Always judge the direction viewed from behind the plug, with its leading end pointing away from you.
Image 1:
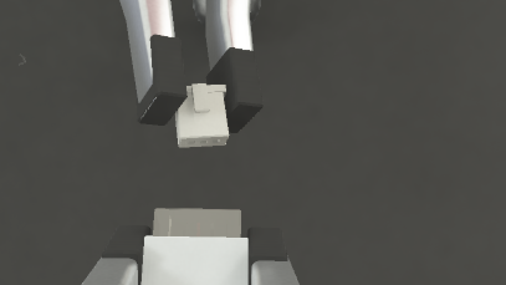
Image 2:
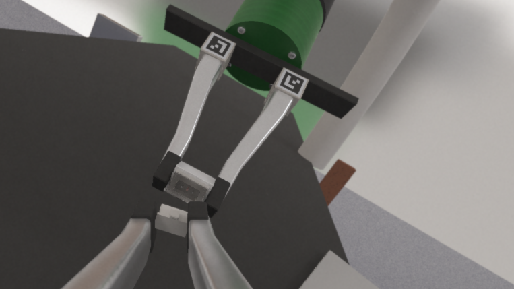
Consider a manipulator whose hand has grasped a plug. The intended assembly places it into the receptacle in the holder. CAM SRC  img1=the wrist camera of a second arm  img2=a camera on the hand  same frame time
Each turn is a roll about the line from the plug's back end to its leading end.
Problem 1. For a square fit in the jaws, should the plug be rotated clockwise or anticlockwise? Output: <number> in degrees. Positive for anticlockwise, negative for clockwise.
18
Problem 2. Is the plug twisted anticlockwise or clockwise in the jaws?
Clockwise
